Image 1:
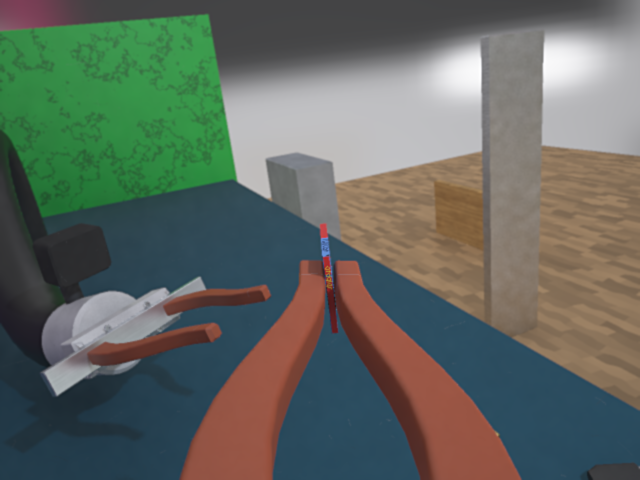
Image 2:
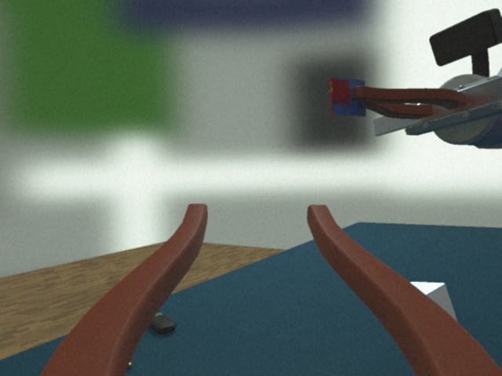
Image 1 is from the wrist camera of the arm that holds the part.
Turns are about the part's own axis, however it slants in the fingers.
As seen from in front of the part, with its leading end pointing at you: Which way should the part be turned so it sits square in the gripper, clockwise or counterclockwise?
Counterclockwise
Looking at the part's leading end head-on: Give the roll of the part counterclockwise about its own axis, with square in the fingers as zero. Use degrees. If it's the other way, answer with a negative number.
-7.6
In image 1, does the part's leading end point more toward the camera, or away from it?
Away
